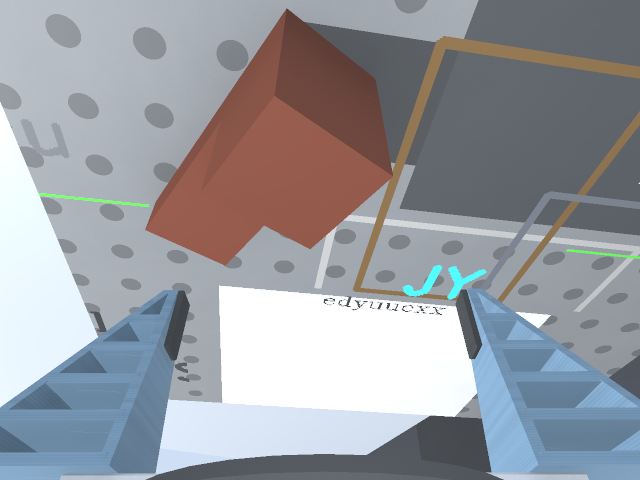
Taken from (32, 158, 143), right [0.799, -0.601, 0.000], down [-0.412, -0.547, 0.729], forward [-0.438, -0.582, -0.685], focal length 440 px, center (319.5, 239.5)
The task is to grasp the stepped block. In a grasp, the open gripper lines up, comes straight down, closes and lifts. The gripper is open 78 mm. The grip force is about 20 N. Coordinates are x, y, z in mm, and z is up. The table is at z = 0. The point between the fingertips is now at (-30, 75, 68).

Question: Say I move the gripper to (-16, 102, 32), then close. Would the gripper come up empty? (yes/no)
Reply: no

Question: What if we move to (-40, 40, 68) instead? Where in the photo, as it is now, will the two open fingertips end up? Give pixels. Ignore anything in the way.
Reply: (249, 355) and (475, 354)

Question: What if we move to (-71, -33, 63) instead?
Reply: (306, 423) and (468, 423)

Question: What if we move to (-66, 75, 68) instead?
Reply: (114, 336) and (355, 335)

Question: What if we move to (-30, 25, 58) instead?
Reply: (297, 337) and (507, 336)
